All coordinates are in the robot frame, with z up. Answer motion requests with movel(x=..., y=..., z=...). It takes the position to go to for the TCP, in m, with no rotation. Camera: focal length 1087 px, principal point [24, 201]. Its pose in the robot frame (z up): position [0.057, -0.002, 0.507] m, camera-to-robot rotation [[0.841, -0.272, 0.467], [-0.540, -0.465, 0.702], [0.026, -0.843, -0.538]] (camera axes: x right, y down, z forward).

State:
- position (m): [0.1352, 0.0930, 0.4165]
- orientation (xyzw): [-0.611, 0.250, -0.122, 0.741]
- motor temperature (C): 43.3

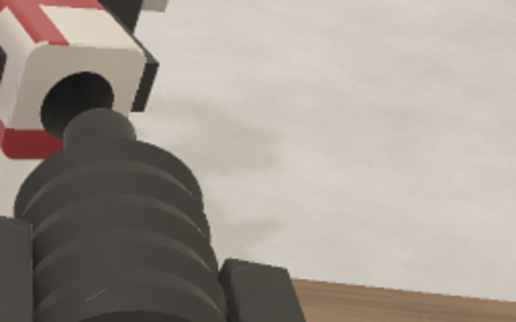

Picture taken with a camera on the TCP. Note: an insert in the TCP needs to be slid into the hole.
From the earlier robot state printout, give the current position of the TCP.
[0.1352, 0.0930, 0.4165]
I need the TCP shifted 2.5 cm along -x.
movel(x=0.1102, y=0.0930, z=0.4165)
